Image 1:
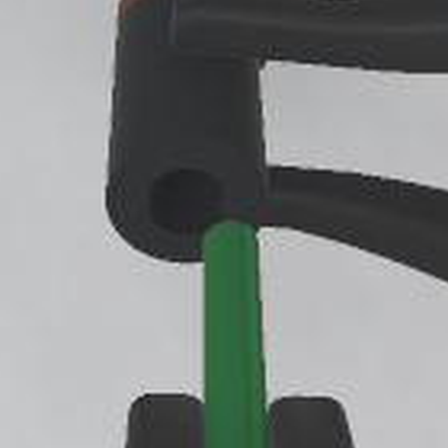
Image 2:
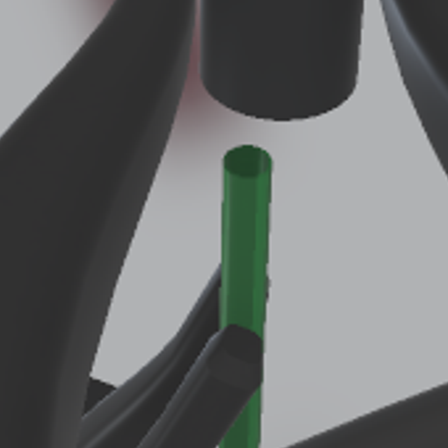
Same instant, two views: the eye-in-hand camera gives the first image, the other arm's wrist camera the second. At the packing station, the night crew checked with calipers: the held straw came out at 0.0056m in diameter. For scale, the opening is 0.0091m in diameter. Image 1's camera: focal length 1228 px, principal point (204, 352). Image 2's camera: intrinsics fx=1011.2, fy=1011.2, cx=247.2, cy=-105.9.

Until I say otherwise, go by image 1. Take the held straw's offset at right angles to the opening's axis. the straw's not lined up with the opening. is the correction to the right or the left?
to the left
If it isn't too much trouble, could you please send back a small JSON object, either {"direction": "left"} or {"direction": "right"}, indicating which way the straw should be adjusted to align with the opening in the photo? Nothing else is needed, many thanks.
{"direction": "left"}
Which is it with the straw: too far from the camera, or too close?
Too close to the camera, 2.7 mm.
